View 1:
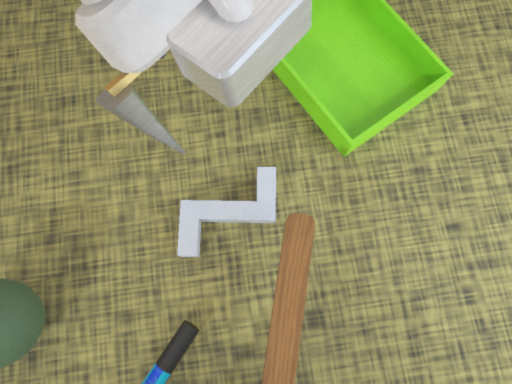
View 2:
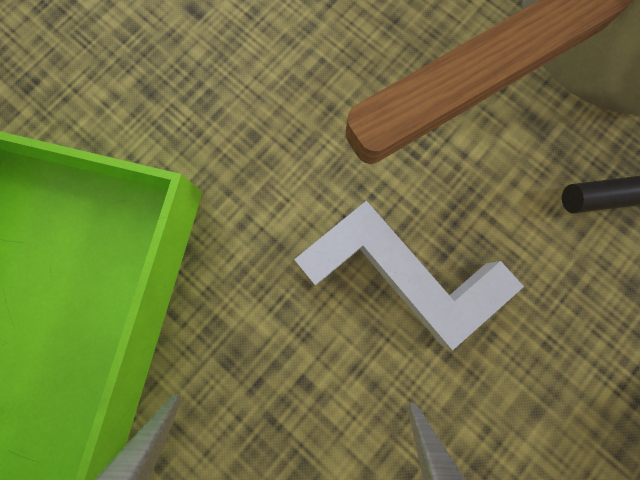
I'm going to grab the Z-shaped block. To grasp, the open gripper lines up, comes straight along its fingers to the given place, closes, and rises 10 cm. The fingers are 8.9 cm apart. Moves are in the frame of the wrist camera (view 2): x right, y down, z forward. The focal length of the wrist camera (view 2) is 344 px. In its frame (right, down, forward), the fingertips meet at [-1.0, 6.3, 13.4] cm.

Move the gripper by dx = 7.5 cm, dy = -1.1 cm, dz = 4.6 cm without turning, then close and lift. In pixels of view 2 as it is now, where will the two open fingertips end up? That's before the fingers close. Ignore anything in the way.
[358, 337] and [529, 343]

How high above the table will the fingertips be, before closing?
0.7 cm

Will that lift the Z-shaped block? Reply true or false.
false

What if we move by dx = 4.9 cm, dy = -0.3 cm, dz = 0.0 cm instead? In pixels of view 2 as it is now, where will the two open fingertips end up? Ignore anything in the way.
[304, 390] and [533, 398]
